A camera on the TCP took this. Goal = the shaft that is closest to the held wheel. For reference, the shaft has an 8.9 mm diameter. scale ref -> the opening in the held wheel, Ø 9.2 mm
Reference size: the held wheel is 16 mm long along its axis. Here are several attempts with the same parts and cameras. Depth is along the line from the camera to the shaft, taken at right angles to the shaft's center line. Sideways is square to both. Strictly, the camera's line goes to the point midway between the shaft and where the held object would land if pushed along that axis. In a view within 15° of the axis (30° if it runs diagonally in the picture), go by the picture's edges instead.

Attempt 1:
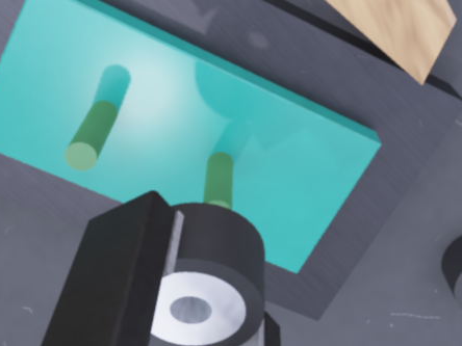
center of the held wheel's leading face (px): x=199, y=249

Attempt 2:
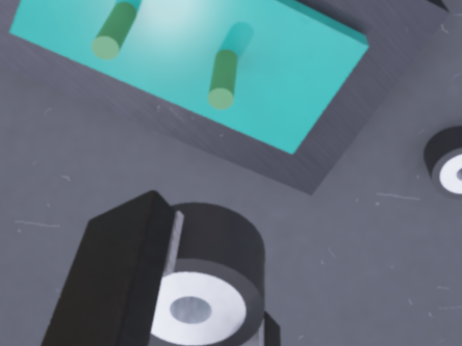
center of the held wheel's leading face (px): x=199, y=249

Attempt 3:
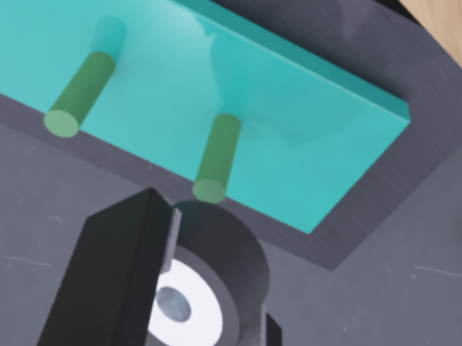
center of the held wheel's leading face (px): x=211, y=257

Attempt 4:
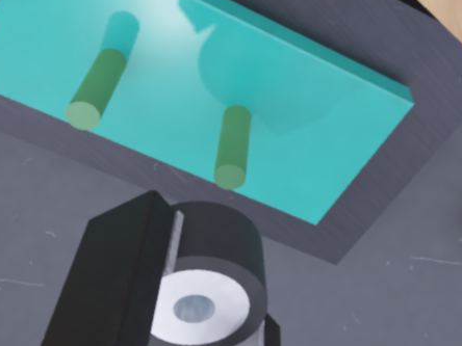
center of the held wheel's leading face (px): x=196, y=248

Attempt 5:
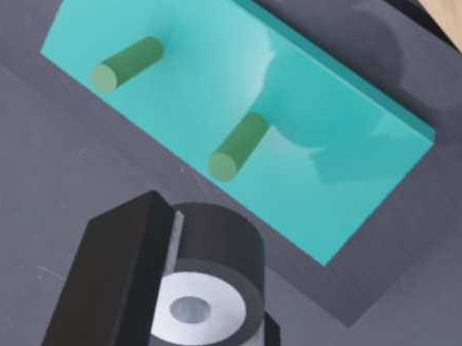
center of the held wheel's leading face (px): x=199, y=249

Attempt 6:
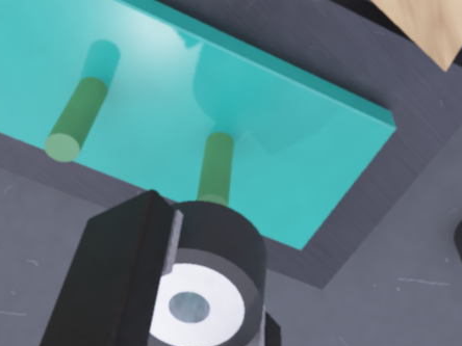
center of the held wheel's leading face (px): x=202, y=252

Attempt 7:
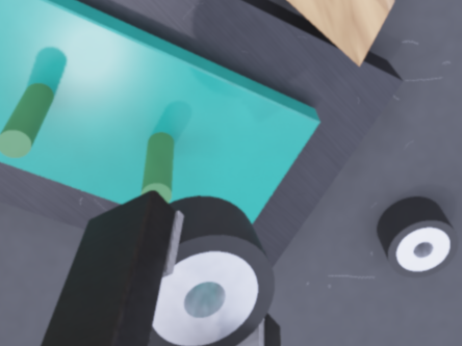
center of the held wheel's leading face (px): x=191, y=252

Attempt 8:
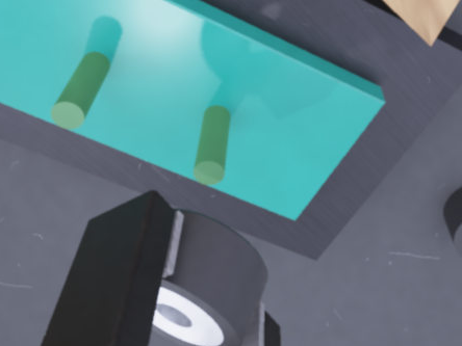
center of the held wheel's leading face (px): x=207, y=249
